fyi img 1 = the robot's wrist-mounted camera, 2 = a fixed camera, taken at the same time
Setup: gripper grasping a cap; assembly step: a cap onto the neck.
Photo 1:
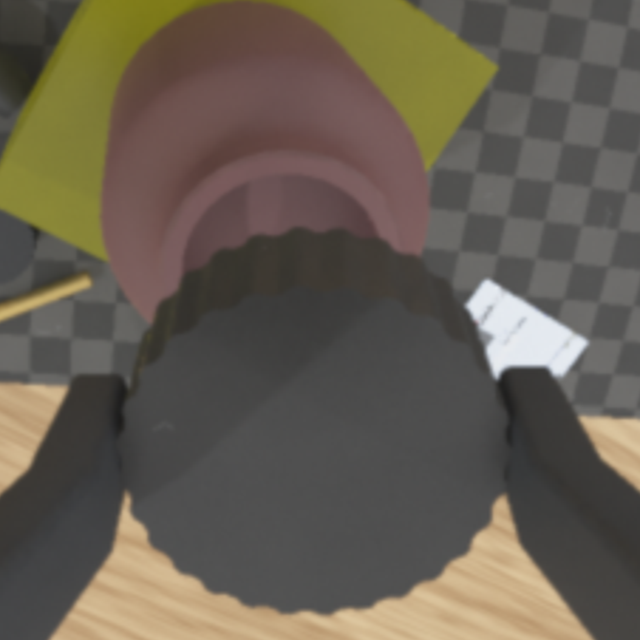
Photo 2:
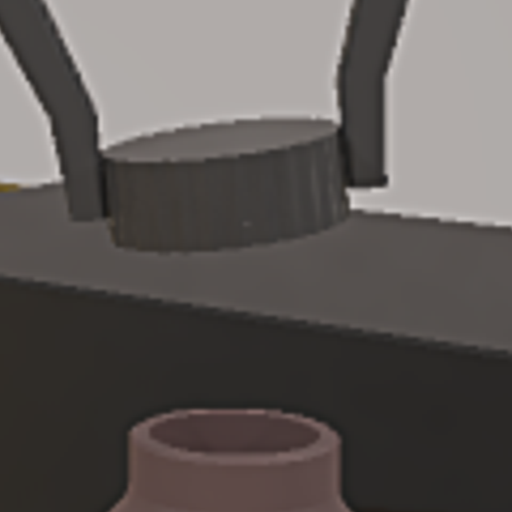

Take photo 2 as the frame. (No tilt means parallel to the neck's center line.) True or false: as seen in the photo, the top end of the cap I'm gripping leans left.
True
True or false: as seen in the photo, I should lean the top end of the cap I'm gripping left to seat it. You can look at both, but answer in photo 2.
False
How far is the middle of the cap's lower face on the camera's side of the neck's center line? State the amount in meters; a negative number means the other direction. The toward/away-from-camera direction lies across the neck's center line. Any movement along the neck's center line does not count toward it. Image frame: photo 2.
0.000
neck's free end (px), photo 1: (284,271)
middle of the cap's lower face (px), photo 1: (312,393)
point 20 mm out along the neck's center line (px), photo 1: (298,318)
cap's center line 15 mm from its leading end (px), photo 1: (313,449)
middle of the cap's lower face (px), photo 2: (230,226)
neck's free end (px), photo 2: (234,433)
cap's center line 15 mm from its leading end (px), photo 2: (222,158)
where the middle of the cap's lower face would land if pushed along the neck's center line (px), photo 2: (228,432)
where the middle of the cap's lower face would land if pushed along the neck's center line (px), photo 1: (276,269)
